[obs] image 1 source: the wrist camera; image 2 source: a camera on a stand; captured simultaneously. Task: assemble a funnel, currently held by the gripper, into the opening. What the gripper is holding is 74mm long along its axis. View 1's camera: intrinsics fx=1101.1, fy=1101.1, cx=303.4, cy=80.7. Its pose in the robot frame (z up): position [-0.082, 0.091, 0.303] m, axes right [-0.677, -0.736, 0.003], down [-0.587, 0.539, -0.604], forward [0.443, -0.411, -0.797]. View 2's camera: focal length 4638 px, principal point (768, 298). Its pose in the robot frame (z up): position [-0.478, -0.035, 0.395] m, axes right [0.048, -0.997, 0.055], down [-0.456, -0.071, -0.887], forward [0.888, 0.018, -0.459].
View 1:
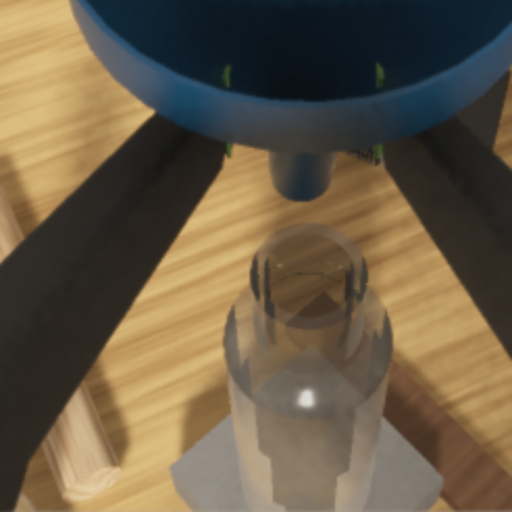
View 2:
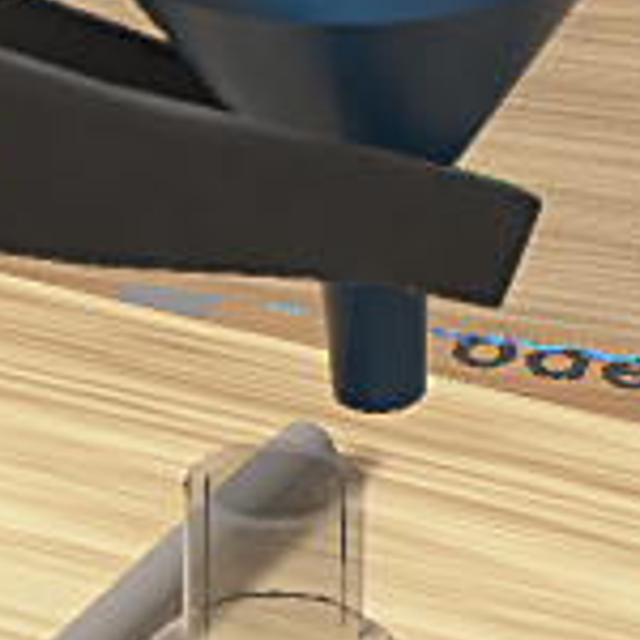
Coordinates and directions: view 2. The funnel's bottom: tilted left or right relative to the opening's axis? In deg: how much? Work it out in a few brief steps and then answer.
Bottom at (379, 389)
30 mm back along its center line: (370, 164)
If it were straight, that would be at (383, 157)
The difference has a component of 13.3 px left
At about 8.82 px/mm, that's 13.3 / 8.82 = 1.5 mm
Its tail end leans asin(1.5 / 30) = 3° that way, so its bottom points right
So: Right, 3 deg
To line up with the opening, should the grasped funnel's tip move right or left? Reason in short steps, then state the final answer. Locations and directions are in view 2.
Bottom at (379, 389), opening at (275, 484)
Gap along the axis ≈ 6.2 mm
Pushed straight in, it lands at (378, 435)
Its miss has a component of 102.4 px right
Scale that way ≈ 8.64 px/mm
Offset = 102.4 / 8.64 = 11.9 mm
So: Left
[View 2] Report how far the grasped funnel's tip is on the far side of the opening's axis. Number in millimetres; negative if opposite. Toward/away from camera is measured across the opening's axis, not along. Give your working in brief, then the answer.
View 2: bottom at (379, 389), opening at (275, 484)
View 1: bottom at (301, 174), opening at (309, 274)
Let g be the gap along the axis, d the offset away from view 2's camera, and s the offset to the right in view 2
s ≈ 11.9 mm
In view 2 it looks 11.1 mm out along the axis: 0.87 g + 0.5 d - 0.01 s = 11.1
In view 1 it looks -1.6 mm across the axis (right is positive): -0.77 d + 0.63 s = -1.6
Solving: g = 6.1 mm, d = 11.8 mm
So: 11.8
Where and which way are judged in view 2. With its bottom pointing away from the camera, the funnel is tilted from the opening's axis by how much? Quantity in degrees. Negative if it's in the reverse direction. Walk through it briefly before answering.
Bottom at (379, 389)
30 mm back along its center line: (370, 164)
If it were straight, that would be at (383, 157)
The difference has a component of 6.2 px toward the camera
At about 3.83 px/mm, that's 6.2 / 3.83 = 1.6 mm
Its tail end leans asin(1.6 / 30) = 3° that way, so its bottom points away from the camera
So: 3
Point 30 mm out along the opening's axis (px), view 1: (310, 183)
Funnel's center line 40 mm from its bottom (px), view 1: (303, 48)
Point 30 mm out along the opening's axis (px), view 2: (276, 251)
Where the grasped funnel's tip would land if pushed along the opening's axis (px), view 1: (301, 192)
